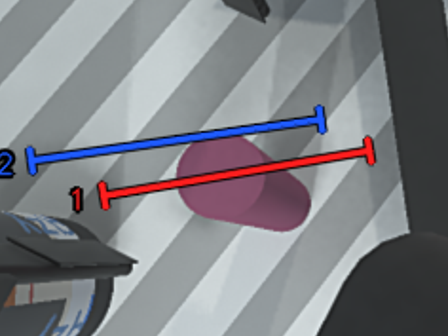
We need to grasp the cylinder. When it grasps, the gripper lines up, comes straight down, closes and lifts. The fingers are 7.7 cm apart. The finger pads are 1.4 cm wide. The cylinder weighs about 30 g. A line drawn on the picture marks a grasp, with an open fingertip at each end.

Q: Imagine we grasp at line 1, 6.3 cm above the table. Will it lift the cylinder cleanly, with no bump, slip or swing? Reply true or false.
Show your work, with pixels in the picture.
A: Open fingertips: (103, 195) and (369, 150)
Way in: clear.
The fingers overlap it by 2.2 cm from their tips.
Width at the pads: 2.1 cm
Once gripped, the pads press on it head-on.
Weight: about 30 g
Center of mass: (258, 192), 0.4 cm horizontally from the middle of where it's gripped
The pads can hold that.
Answer: true
